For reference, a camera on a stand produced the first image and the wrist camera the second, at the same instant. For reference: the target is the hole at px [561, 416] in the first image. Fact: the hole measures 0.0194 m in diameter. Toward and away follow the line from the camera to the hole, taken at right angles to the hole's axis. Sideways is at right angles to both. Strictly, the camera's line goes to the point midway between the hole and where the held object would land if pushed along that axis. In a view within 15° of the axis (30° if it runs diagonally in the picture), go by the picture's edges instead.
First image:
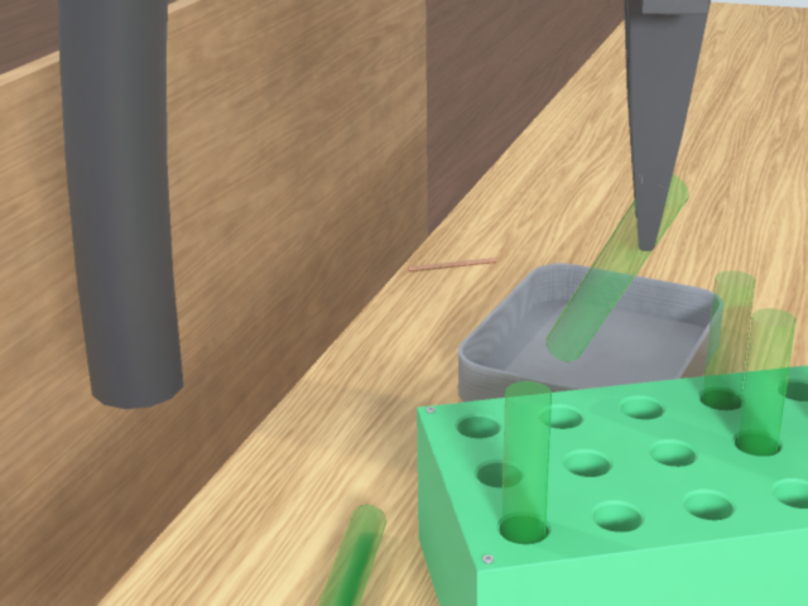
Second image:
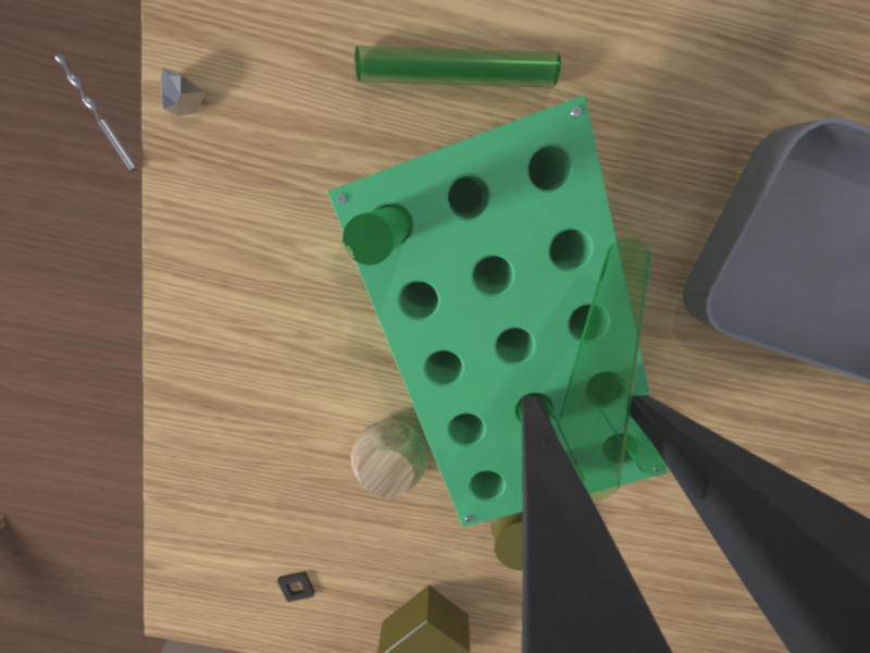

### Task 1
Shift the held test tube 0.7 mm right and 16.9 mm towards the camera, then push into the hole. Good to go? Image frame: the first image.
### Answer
Not yet. Tilt the held test tube's rear end 20° left and 25° away from the camera, pivoting on its tip. Then make that move, and slide it straight in.

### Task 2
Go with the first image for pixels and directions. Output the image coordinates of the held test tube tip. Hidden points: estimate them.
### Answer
[562, 346]

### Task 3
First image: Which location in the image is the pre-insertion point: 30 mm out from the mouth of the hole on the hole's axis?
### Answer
[563, 359]

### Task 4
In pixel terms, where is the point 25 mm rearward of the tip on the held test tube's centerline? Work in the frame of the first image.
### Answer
[583, 315]

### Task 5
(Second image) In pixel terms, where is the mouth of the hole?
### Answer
[570, 249]

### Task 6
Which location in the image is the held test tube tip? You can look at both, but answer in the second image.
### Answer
[628, 256]

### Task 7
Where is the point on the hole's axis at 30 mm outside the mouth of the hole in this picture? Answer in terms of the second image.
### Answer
[589, 259]

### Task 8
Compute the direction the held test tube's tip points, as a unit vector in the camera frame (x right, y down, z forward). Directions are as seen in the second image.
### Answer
[0.40, -0.59, 0.70]

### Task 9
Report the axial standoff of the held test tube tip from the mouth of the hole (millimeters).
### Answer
27.1

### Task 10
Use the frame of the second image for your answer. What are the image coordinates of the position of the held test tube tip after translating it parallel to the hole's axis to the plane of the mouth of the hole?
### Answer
[606, 248]

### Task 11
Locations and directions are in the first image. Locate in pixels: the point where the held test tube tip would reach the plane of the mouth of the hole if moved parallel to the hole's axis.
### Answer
[560, 397]

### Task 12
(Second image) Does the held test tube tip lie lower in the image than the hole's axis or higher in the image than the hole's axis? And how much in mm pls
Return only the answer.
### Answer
7.3 mm higher
